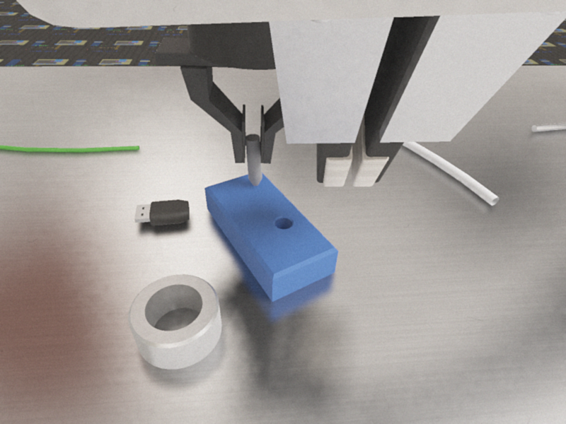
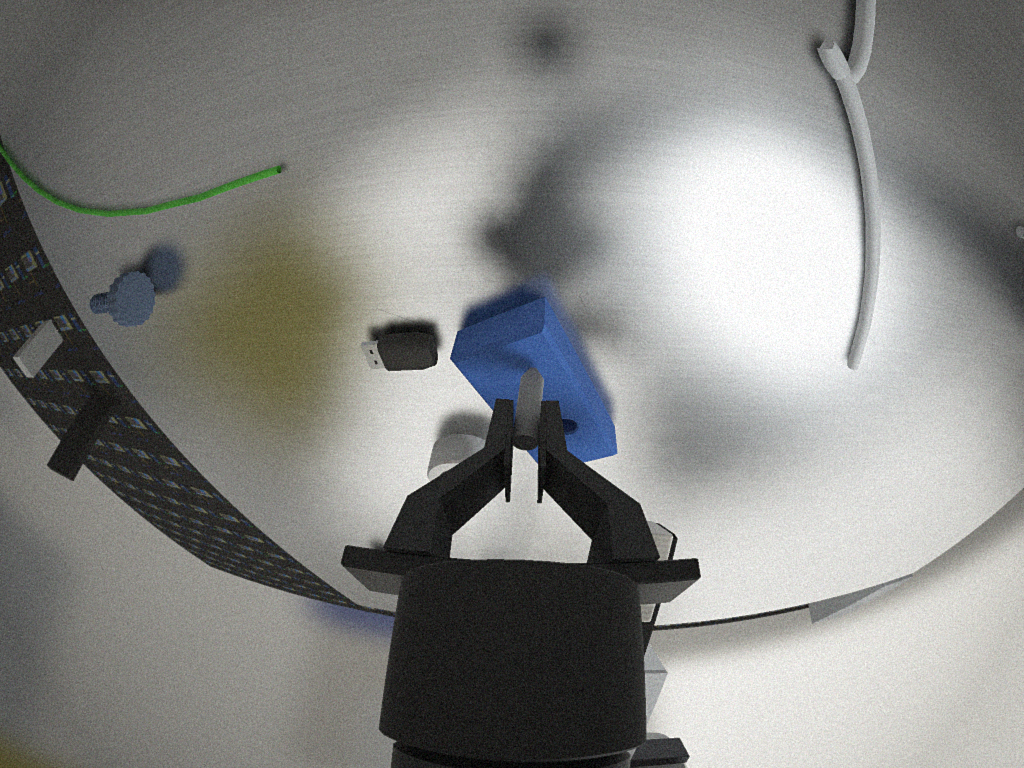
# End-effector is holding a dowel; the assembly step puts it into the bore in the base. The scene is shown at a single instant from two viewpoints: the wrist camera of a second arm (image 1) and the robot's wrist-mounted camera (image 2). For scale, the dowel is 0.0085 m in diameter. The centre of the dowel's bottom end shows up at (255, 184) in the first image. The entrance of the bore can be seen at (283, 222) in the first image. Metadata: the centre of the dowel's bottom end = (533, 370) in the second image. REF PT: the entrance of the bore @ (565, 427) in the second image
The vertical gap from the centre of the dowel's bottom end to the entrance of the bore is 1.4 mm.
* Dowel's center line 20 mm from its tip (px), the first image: (253, 157)
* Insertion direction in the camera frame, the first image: [-0.03, 0.77, 0.64]
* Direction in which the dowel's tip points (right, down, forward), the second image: [0.12, -0.72, 0.68]
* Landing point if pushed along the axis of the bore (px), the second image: (533, 368)
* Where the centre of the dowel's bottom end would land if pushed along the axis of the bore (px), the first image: (255, 186)
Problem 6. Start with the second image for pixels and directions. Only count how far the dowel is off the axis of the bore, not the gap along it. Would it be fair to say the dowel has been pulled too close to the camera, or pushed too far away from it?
pulled
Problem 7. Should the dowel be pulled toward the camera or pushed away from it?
pushed
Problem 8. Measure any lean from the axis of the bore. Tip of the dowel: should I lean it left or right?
Left.
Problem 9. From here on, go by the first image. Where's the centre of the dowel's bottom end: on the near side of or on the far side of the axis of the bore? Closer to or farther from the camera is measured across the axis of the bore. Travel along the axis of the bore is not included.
Far side
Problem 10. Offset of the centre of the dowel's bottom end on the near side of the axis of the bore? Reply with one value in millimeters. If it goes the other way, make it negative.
-34
